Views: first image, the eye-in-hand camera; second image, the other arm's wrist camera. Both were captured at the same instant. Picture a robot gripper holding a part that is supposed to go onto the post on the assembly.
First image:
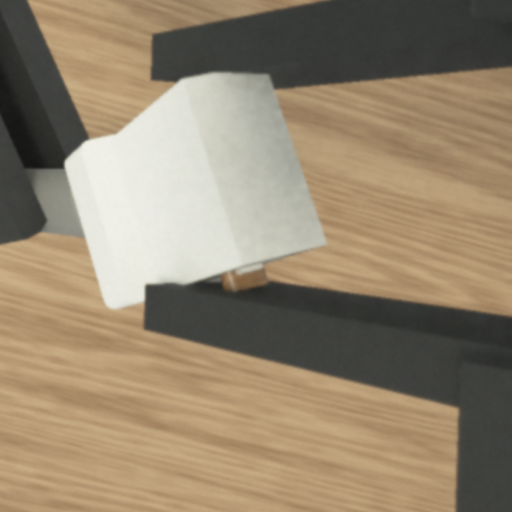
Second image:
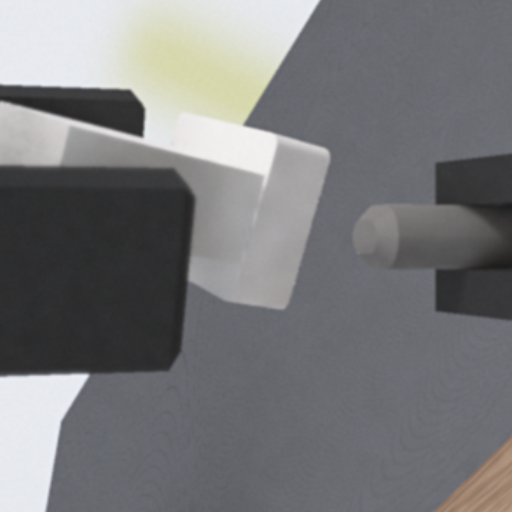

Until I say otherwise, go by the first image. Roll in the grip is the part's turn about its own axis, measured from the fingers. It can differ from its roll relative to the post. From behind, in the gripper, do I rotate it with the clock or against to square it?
with
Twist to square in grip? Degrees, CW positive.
+14°
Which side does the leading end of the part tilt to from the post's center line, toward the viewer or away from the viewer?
Away
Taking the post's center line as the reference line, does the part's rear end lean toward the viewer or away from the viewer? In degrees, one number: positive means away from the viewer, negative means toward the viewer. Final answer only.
-18
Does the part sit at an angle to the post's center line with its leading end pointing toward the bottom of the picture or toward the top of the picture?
Down
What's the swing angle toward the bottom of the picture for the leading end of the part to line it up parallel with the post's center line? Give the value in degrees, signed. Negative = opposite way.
-13
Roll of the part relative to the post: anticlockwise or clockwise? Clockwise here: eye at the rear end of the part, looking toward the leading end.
Clockwise
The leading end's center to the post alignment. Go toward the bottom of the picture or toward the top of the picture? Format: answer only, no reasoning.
Up
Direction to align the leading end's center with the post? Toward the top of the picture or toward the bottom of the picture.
Up
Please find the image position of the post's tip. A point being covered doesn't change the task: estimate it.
(102, 204)
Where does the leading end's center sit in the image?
(147, 218)
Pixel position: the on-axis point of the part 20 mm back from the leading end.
(206, 186)
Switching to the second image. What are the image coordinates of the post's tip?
(364, 237)
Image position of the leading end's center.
(256, 212)
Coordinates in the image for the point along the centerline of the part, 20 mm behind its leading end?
(119, 181)
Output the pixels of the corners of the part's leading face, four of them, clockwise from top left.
(229, 125), (334, 151), (287, 312), (191, 262)
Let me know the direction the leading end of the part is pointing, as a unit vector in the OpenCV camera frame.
[0.83, 0.16, 0.53]
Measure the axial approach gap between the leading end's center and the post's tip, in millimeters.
14.6 mm
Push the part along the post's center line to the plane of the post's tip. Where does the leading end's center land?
(363, 212)
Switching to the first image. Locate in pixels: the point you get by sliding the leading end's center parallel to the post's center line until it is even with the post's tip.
(87, 213)
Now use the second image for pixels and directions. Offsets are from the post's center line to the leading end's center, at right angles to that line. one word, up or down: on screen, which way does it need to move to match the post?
down
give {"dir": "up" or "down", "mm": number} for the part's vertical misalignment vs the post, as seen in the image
{"dir": "up", "mm": 3.2}
